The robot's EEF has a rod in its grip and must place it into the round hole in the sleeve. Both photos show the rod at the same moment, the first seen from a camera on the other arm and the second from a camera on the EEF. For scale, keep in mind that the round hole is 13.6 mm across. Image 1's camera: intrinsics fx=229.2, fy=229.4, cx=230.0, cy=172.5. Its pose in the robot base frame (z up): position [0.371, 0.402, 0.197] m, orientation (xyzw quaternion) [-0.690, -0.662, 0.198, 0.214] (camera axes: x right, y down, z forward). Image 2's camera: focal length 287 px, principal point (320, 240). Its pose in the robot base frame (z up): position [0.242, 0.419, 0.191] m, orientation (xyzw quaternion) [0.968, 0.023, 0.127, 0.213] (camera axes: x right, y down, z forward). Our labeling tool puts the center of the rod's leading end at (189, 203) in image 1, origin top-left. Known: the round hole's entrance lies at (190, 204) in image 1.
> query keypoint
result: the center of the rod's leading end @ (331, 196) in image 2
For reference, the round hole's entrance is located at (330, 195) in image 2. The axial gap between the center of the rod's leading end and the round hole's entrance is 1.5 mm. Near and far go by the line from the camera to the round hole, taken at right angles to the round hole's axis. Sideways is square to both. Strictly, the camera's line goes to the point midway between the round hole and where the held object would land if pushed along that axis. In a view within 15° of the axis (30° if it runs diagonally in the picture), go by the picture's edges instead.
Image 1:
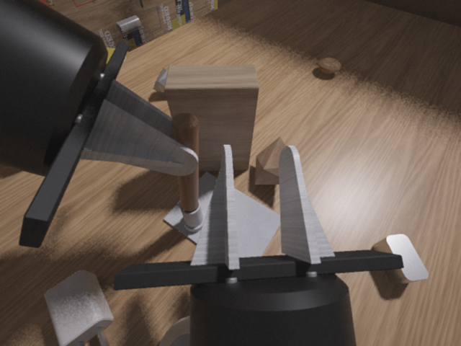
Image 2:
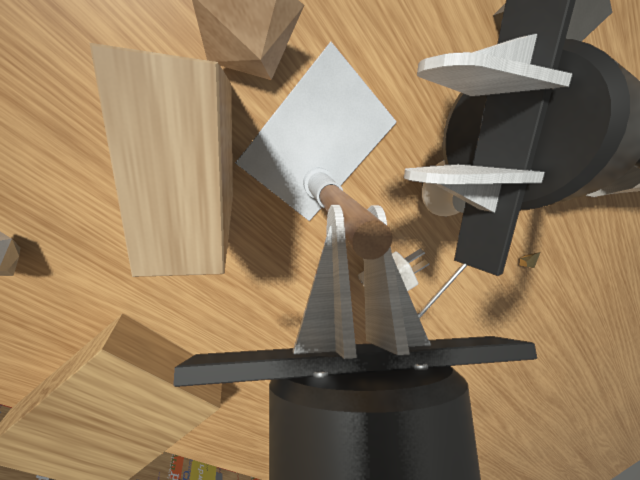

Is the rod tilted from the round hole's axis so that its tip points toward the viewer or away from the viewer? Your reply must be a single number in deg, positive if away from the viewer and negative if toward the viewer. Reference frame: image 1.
-4
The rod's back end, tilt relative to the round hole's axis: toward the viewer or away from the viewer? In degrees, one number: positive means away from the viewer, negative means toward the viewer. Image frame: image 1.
4
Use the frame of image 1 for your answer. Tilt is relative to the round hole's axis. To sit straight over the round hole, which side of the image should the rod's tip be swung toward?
Right
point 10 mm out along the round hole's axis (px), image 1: (188, 198)
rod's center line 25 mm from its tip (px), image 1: (188, 183)
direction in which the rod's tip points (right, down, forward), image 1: [-0.10, 0.65, 0.75]
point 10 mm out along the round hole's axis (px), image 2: (335, 200)
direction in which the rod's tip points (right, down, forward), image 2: [-0.13, -0.32, 0.94]
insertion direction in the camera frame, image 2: [-0.24, -0.42, 0.88]
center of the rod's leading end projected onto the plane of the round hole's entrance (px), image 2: (330, 195)
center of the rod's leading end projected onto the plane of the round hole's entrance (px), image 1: (189, 204)
